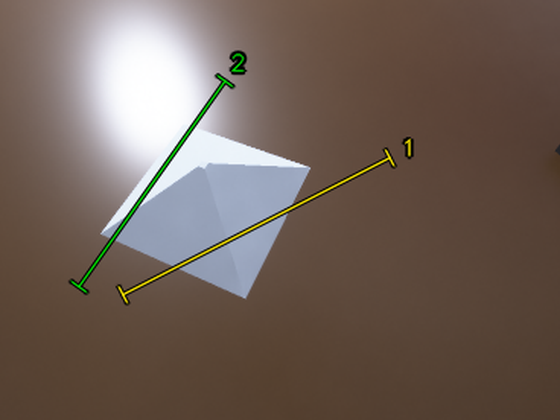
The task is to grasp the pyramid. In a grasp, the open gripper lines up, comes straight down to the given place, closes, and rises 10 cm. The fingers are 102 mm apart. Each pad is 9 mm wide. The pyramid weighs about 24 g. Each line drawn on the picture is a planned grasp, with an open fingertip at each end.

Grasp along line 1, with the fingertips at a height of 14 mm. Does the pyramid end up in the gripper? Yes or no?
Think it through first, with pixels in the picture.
Open fingertips: (122, 294) and (389, 157)
Way in: clear.
Between the pads: nothing. They close 3 mm short of it.
Answer: No
